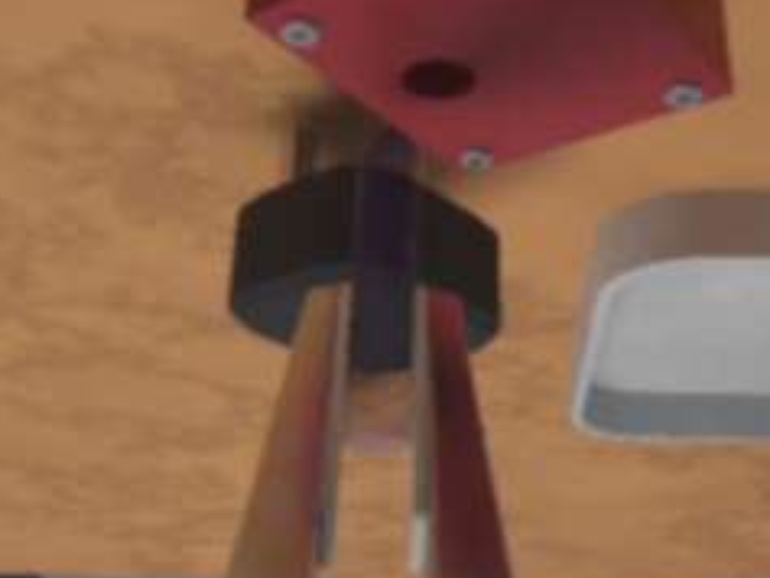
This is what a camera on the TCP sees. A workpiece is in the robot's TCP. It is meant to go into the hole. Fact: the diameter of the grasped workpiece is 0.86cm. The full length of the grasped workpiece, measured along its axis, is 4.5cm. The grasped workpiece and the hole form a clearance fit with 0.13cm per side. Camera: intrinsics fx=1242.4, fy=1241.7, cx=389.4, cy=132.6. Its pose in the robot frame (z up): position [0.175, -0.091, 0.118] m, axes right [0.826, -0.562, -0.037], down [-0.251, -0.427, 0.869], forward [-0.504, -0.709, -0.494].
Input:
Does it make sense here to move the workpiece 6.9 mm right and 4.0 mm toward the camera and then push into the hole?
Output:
Yes. It's already straight, so go ahead.
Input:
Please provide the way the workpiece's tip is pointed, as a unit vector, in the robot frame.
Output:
[0.00, 0.00, -1.00]
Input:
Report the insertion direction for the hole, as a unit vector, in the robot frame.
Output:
[0.00, 0.00, -1.00]
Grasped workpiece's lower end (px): (389, 133)
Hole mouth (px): (439, 80)
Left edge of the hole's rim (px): (400, 78)
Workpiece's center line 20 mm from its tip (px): (384, 259)
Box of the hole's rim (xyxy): [400, 59, 477, 99]
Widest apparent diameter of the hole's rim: 77 px
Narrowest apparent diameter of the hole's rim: 41 px
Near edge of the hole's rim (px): (440, 59)
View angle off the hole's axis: 58°
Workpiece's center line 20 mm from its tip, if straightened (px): (384, 259)
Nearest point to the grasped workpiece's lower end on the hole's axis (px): (438, 121)
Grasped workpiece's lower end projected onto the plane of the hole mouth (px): (391, 92)
